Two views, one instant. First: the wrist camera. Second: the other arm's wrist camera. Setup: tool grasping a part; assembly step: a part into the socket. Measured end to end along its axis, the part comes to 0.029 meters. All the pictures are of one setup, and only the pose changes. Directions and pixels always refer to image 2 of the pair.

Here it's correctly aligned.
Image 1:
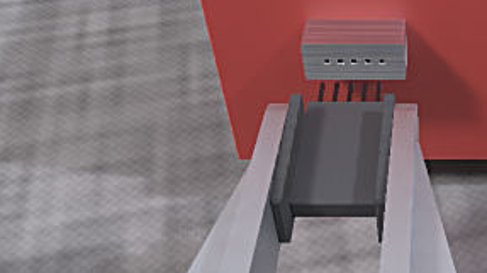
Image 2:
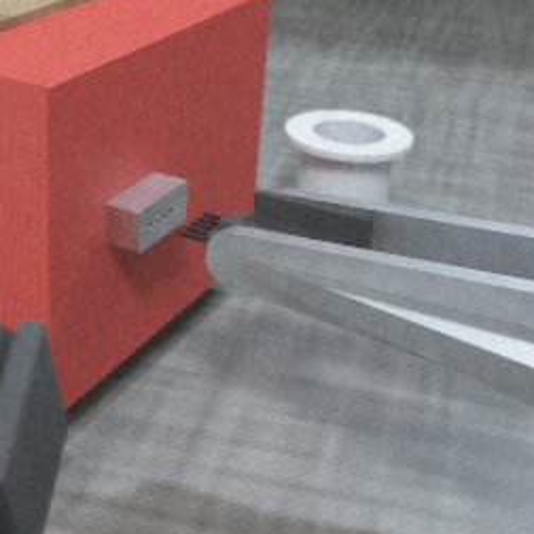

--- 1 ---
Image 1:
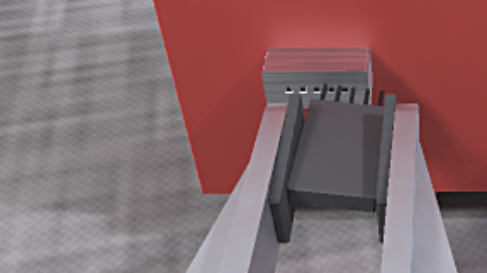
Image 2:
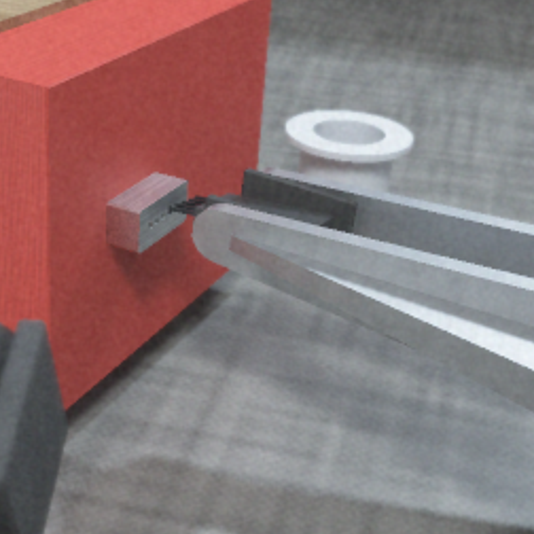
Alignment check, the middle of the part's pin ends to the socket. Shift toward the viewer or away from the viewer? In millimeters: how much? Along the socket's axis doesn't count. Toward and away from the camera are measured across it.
Toward, 5.9 mm
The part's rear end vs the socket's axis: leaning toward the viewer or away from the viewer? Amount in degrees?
Toward, 3°
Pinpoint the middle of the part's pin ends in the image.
[182, 202]

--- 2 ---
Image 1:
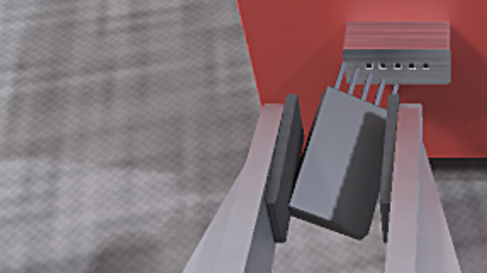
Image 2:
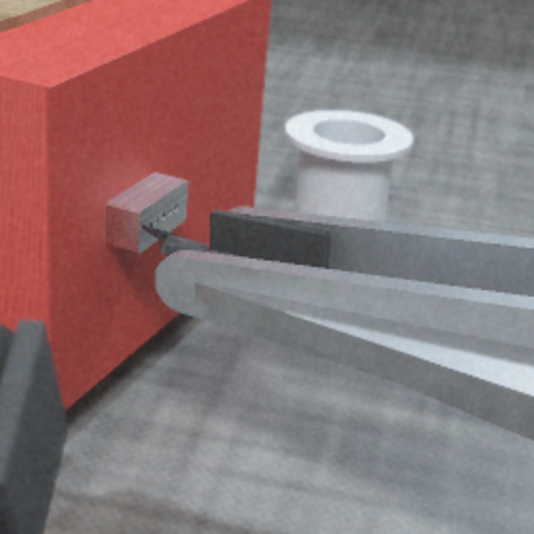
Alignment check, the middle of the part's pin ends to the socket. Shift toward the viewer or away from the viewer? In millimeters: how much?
Away, 3.9 mm
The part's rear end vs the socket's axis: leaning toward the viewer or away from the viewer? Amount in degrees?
Toward, 5°
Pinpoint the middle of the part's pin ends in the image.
[156, 230]

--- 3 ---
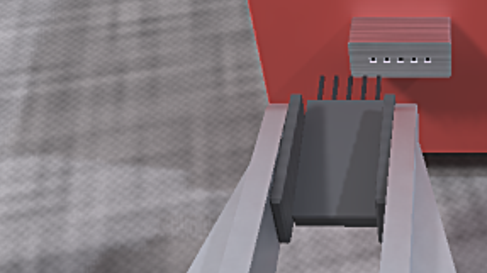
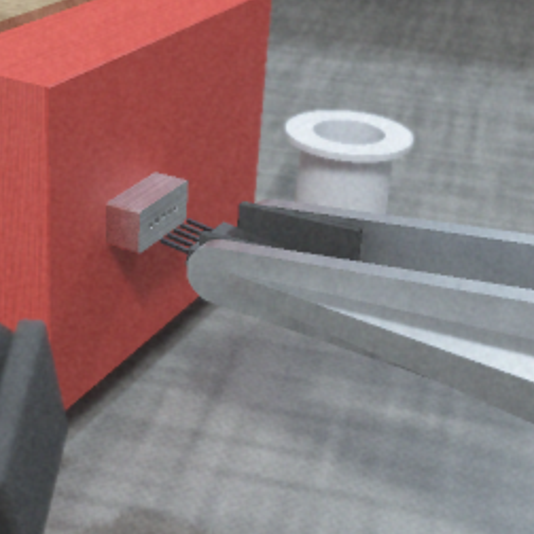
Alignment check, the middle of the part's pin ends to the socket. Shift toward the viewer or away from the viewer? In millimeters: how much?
Away, 8.5 mm
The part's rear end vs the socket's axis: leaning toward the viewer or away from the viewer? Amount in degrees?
Away, 4°
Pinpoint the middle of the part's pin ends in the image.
[174, 230]

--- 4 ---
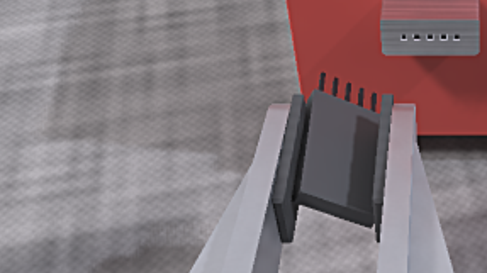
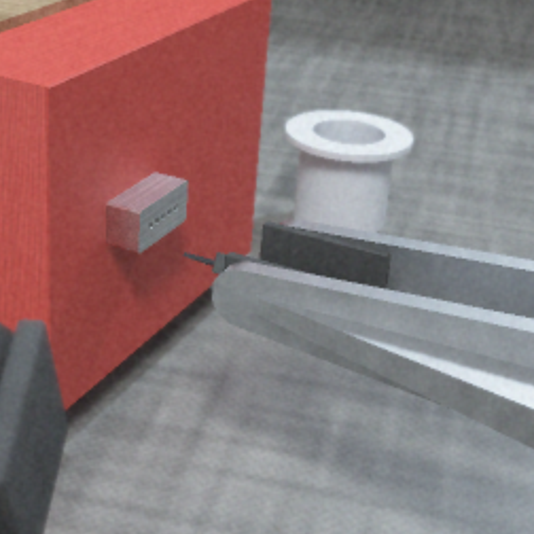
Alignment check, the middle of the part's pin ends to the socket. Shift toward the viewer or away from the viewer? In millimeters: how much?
Away, 13.0 mm
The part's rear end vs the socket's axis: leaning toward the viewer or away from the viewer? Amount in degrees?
Away, 1°
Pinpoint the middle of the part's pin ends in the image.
[195, 258]
